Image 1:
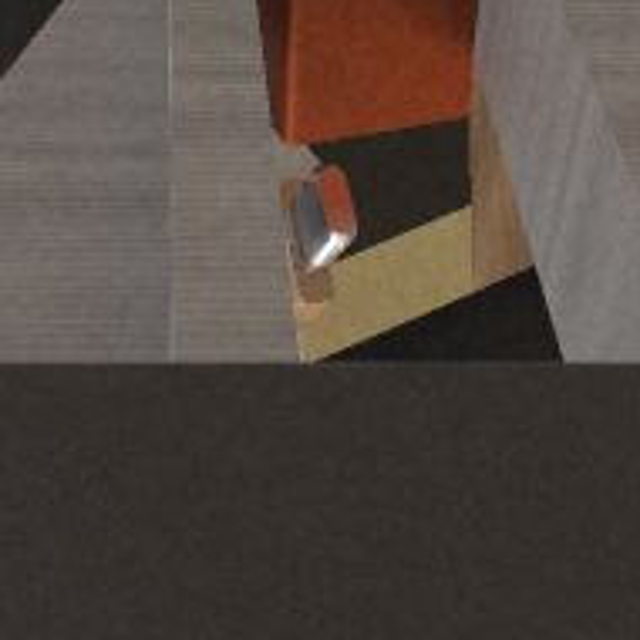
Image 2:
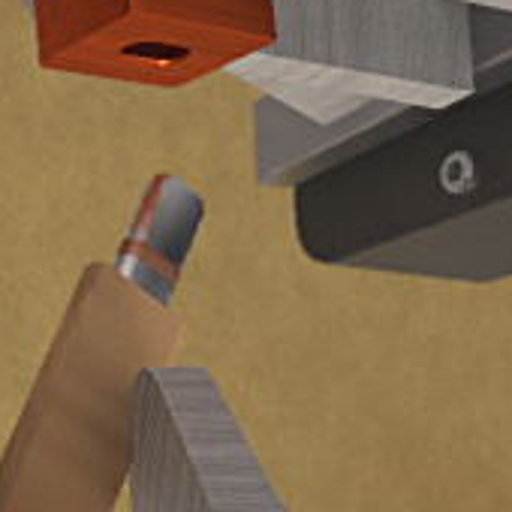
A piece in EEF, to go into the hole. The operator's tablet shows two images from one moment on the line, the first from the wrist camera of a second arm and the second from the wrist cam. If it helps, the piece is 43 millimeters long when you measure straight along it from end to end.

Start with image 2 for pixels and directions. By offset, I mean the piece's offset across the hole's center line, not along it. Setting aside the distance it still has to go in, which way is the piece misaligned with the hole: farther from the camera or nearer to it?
Farther
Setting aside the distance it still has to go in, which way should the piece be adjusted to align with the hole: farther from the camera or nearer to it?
Nearer
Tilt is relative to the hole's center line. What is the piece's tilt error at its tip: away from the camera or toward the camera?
The tip is off by 24° away from the camera.
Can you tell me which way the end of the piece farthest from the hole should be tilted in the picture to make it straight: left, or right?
Right
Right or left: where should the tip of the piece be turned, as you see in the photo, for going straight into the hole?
left
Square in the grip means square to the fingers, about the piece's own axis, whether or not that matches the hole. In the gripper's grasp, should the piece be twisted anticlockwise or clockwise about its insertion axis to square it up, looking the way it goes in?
Anticlockwise
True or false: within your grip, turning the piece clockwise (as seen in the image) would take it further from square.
True
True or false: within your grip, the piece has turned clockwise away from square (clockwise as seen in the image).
True
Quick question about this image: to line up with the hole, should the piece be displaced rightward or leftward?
It should be displaced leftward.
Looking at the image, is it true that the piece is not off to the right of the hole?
No
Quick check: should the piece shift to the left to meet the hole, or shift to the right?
It should shift to the left.
